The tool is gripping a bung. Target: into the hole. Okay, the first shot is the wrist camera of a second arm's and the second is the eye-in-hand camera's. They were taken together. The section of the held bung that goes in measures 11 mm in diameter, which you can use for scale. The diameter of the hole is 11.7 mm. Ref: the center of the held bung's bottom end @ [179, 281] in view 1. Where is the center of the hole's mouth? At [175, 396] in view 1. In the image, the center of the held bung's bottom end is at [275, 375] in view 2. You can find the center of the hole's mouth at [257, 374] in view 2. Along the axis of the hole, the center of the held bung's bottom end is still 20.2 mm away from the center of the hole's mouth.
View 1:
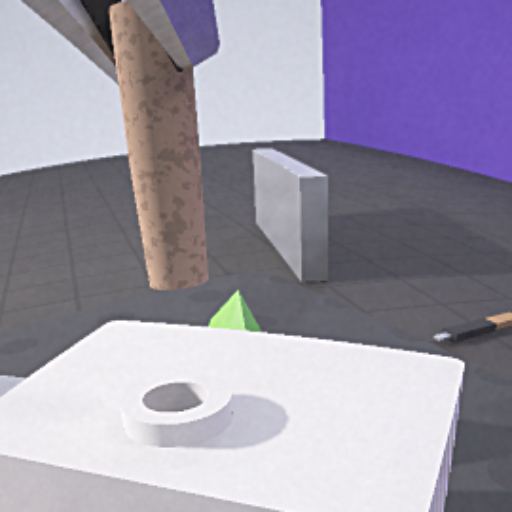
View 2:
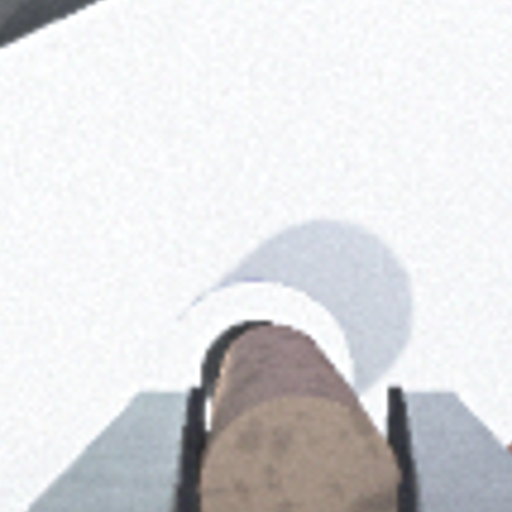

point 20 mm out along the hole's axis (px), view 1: [163, 287]
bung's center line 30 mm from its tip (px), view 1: [158, 99]
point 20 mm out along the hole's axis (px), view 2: [273, 407]
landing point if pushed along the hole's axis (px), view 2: [258, 346]
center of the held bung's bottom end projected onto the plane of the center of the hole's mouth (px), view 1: [189, 391]
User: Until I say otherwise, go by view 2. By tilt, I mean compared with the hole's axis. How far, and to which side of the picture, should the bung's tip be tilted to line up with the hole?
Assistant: 3° to the left
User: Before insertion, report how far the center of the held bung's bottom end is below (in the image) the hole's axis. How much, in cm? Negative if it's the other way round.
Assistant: -0.30
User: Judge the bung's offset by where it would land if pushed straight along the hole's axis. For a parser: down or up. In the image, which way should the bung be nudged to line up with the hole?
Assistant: down
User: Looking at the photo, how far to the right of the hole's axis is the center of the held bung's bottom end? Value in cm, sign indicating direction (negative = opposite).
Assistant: 0.02
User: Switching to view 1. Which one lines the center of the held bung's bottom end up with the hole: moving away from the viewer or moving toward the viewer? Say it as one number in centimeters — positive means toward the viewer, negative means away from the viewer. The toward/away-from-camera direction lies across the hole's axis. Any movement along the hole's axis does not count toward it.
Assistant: 0.15
